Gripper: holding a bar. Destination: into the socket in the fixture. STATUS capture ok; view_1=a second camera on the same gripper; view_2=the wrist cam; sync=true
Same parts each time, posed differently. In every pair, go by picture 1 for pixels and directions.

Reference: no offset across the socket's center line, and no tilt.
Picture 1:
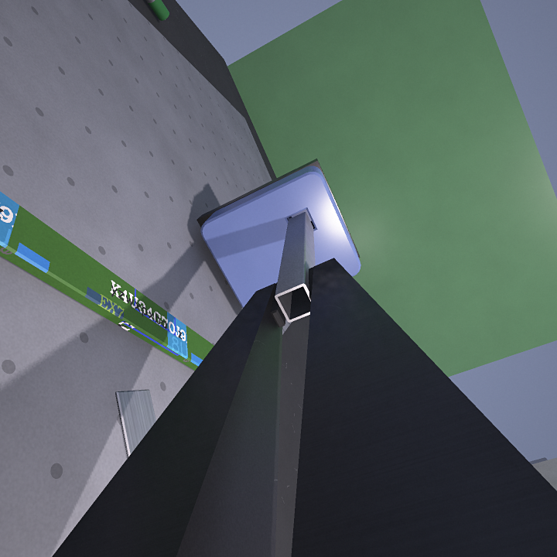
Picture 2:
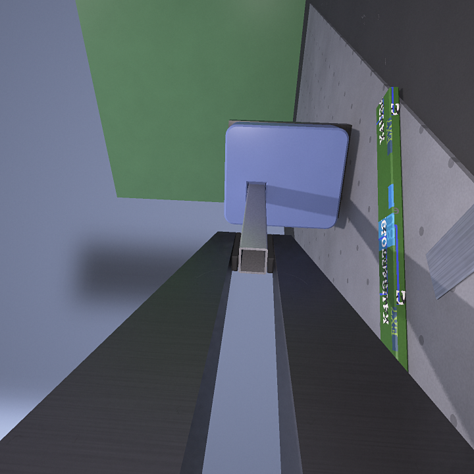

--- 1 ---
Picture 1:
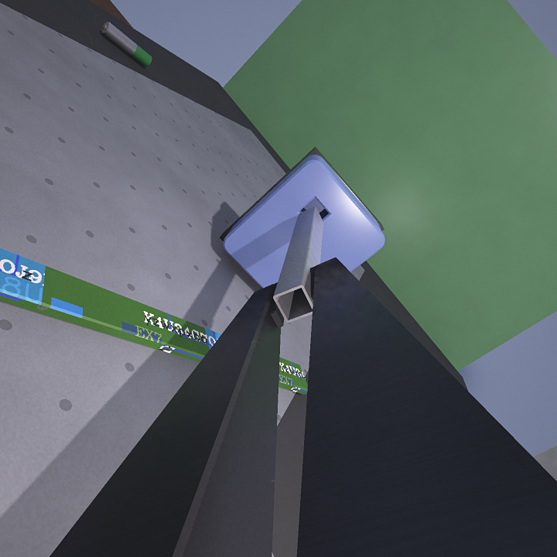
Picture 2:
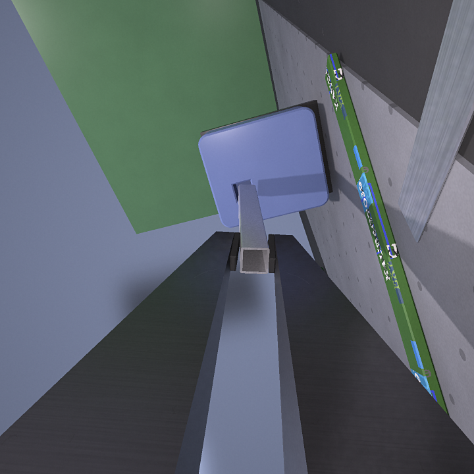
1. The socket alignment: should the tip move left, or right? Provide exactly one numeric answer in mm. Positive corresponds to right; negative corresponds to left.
1.4
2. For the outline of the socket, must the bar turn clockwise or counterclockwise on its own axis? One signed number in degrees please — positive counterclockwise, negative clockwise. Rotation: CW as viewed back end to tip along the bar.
16.8
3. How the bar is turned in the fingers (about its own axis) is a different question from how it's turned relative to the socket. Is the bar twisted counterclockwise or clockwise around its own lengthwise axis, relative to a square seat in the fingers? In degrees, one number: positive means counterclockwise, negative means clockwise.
0.0
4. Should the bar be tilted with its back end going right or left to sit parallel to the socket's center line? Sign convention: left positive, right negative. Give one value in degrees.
-1.9
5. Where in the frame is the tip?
(310, 218)
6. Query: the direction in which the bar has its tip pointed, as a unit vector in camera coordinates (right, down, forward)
[0.12, -0.40, 0.91]

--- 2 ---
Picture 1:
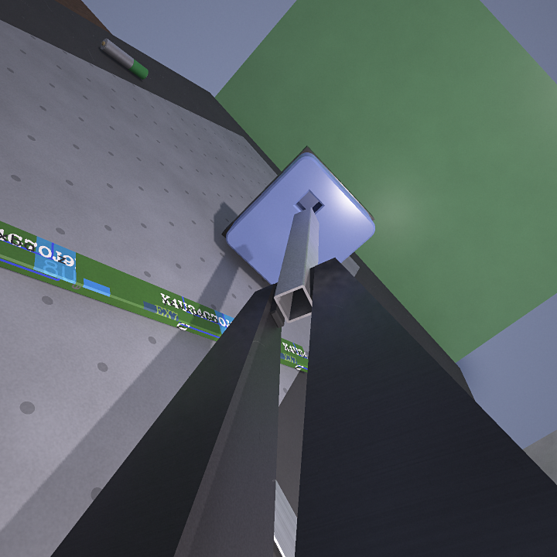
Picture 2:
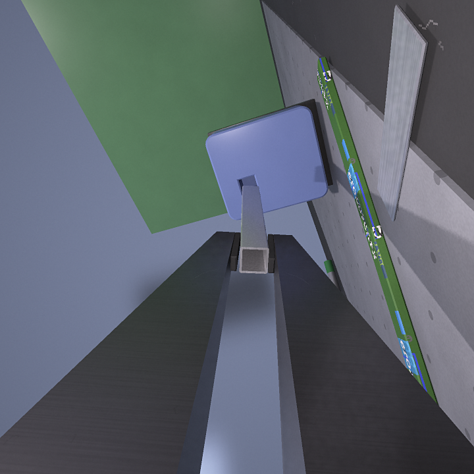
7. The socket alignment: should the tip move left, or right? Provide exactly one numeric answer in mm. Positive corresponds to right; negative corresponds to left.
1.1
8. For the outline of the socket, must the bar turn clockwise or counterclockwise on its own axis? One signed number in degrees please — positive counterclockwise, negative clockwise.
19.0
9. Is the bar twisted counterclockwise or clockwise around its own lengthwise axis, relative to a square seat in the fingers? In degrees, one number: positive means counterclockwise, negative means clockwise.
0.0
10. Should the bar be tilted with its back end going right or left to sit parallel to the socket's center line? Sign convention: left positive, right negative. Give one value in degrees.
-1.8
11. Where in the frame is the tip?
(306, 219)
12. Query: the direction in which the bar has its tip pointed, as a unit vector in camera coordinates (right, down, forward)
[0.10, -0.40, 0.91]

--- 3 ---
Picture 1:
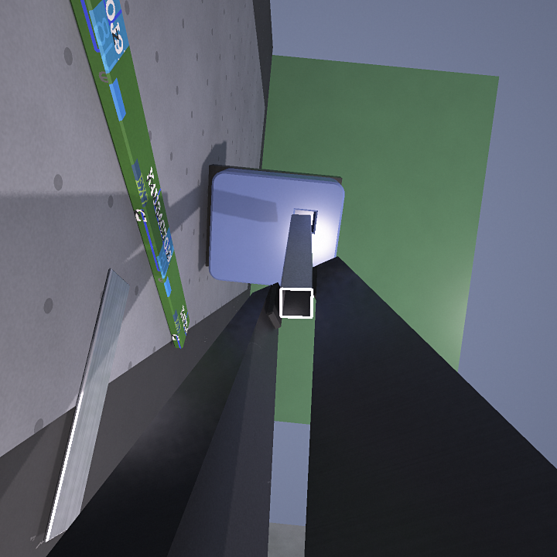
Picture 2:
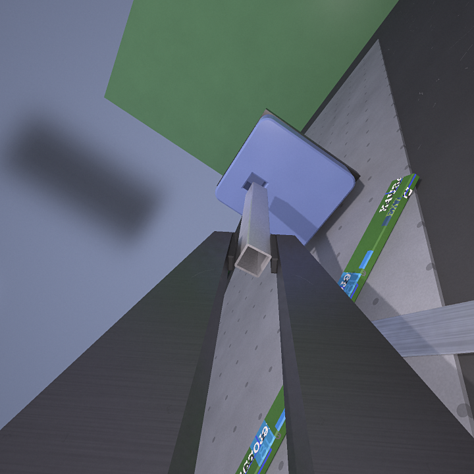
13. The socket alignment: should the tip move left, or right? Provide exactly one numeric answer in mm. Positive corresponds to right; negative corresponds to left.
2.0
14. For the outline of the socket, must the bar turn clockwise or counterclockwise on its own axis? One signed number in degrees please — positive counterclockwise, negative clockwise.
-5.0
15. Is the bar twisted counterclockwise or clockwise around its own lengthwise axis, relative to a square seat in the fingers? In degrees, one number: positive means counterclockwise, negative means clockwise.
-26.1
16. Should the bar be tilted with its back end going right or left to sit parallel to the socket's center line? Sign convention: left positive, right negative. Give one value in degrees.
-1.5
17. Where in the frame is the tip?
(300, 224)
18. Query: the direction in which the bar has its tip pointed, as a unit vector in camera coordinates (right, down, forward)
[0.07, -0.37, 0.93]

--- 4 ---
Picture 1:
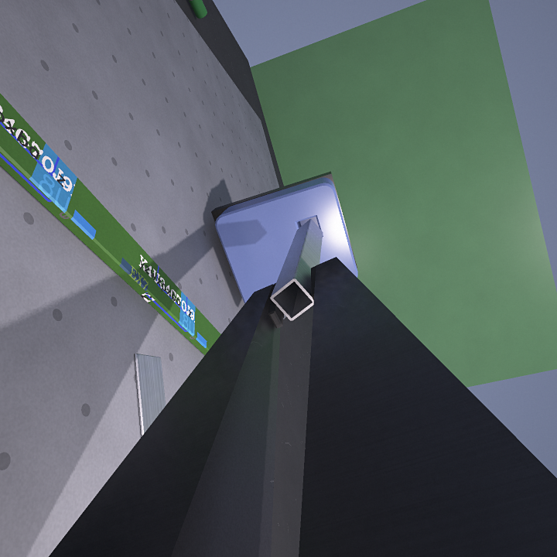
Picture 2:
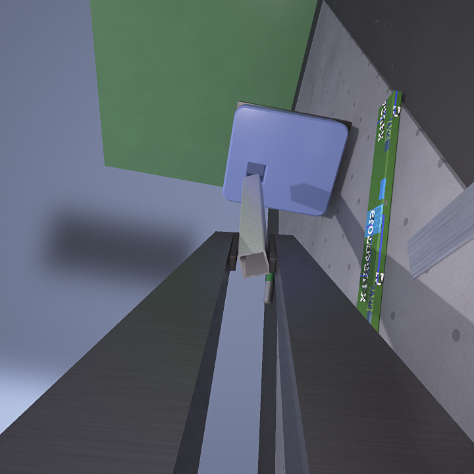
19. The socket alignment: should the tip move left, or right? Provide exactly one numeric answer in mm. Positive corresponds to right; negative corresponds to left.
-0.7
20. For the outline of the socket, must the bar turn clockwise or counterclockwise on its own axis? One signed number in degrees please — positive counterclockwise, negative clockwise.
-23.8
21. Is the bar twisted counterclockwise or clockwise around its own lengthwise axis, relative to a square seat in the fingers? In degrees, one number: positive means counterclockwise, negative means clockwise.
15.8
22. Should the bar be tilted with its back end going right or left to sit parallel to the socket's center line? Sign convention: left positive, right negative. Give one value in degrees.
-2.2
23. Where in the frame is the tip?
(309, 231)
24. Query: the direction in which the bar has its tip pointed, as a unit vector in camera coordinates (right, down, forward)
[0.13, -0.32, 0.94]

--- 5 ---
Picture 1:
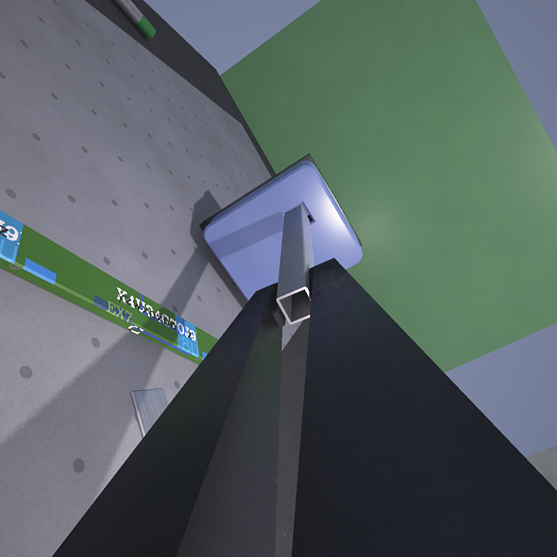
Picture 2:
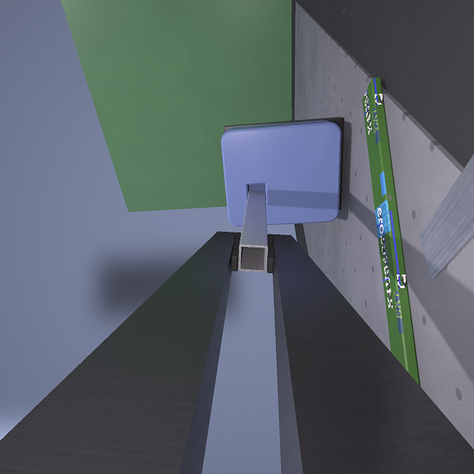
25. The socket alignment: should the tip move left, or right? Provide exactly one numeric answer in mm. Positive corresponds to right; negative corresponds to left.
0.8
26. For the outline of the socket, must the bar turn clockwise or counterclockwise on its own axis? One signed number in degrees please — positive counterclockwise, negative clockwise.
6.3
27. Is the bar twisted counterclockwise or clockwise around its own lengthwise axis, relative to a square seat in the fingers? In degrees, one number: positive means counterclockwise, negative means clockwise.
0.0
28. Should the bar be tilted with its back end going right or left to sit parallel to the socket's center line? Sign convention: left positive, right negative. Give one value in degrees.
1.5
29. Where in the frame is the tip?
(297, 217)
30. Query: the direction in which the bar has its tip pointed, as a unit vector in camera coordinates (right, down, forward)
[0.04, -0.41, 0.91]
